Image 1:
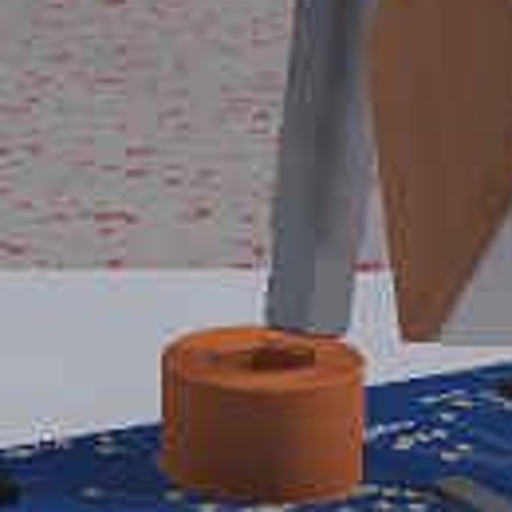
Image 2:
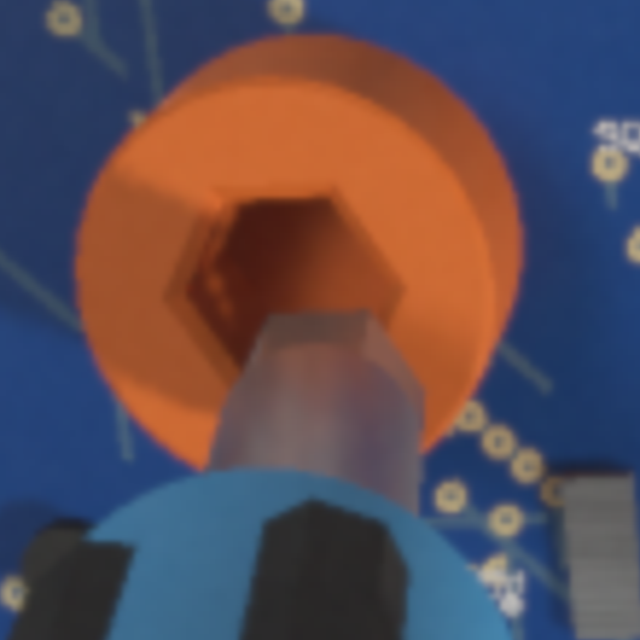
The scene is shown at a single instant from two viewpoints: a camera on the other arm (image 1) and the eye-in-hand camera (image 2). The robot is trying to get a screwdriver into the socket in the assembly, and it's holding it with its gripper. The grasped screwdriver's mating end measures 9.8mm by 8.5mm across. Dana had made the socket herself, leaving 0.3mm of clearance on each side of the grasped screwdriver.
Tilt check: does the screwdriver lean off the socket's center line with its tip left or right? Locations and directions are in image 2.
left

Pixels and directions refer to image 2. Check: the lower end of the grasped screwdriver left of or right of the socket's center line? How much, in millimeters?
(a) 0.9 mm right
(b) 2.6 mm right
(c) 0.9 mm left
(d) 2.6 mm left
b

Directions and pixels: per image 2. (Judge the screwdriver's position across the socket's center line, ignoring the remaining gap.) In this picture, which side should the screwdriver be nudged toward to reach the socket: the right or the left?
It should be nudged toward the left.

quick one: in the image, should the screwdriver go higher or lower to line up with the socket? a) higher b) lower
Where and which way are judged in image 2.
a

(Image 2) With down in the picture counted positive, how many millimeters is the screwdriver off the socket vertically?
4.2 mm
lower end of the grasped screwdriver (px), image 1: (305, 328)
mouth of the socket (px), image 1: (263, 354)
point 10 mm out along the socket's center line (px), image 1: (264, 263)
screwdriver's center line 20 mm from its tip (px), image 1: (327, 141)
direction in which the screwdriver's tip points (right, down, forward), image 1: [-0.08, 0.98, 0.17]
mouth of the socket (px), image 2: (284, 292)
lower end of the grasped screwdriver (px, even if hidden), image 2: (328, 393)
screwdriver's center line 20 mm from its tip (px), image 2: (309, 504)
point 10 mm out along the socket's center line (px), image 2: (249, 340)
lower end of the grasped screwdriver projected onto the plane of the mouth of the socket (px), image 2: (340, 374)
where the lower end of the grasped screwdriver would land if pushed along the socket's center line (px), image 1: (304, 362)

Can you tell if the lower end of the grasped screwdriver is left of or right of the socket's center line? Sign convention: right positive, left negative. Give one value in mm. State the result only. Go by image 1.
4.3
